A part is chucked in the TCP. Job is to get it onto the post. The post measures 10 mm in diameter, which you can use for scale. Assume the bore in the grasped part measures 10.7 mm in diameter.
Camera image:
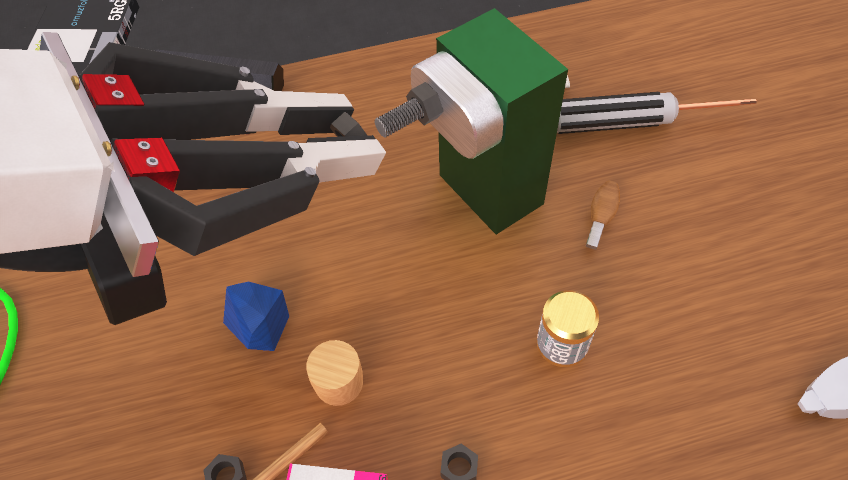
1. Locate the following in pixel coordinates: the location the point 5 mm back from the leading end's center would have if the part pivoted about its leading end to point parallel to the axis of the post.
[347, 131]
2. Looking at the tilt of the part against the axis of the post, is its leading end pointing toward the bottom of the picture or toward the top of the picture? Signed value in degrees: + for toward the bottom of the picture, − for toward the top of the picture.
-13
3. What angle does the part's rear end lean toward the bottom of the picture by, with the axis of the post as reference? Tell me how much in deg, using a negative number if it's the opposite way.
+13
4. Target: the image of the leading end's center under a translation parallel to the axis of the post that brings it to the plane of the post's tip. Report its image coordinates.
[370, 118]
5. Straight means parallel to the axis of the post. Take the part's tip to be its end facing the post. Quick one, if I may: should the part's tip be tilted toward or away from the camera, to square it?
Away
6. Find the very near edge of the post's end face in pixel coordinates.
[383, 126]
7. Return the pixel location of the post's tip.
[380, 128]
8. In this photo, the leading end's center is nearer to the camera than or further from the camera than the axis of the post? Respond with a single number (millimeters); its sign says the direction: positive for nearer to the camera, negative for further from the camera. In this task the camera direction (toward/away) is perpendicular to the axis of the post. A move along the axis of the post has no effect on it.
-5.2
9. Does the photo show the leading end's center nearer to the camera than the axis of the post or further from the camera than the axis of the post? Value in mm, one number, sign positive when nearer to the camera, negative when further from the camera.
-5.2
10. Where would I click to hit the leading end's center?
[356, 126]
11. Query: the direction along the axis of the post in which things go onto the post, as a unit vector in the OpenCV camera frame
[0.81, -0.50, 0.30]
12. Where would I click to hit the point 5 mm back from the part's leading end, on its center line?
[348, 133]
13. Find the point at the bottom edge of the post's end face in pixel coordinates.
[385, 137]
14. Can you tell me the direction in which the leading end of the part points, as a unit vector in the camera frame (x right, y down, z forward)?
[0.71, -0.68, 0.17]
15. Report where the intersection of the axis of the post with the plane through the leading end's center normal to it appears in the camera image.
[365, 136]
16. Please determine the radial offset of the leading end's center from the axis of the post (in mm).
7.7 mm
